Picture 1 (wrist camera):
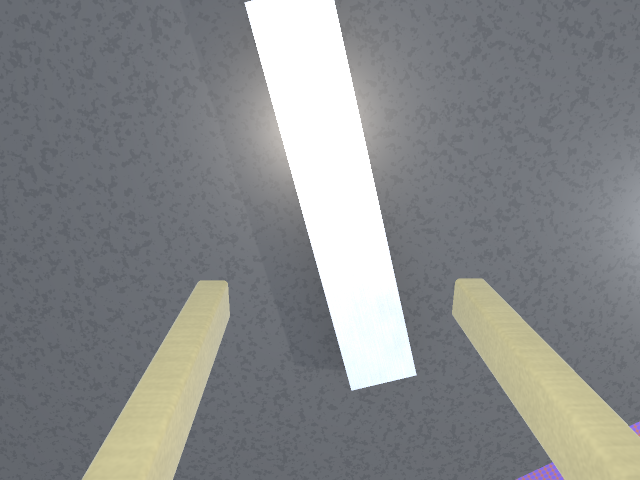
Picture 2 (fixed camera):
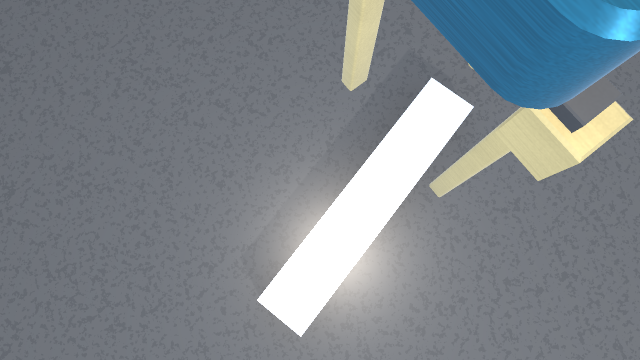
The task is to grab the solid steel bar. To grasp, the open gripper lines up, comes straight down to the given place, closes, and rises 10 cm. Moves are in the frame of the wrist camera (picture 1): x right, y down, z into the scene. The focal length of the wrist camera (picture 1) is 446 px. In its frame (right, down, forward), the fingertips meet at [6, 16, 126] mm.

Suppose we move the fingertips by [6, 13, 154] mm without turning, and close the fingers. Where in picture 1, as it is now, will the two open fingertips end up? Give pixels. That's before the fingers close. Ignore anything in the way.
[289, 287] and [389, 286]

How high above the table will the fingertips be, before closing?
10 mm

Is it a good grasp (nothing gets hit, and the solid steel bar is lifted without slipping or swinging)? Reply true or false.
false
